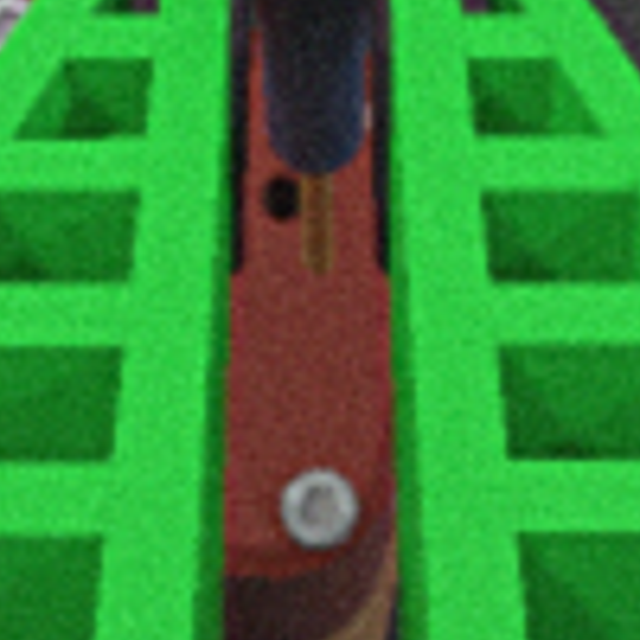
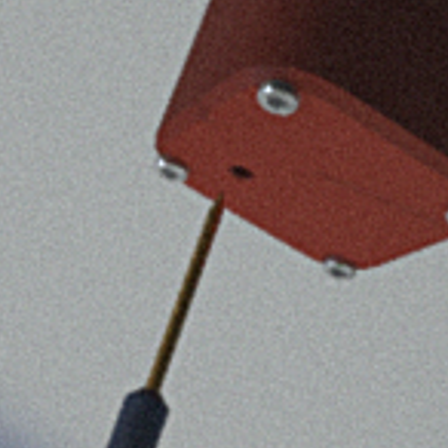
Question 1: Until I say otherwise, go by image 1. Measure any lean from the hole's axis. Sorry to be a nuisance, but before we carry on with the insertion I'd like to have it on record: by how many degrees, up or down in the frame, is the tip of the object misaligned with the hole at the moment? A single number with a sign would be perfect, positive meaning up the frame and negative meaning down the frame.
-2°
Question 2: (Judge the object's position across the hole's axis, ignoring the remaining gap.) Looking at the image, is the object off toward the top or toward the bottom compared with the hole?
It's off toward the bottom of the image.
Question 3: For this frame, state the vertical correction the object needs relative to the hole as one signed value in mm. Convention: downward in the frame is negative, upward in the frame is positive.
+8.3 mm
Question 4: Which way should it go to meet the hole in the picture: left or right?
Left
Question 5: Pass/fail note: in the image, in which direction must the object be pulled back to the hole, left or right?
Left
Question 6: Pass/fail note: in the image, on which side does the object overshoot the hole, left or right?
Right
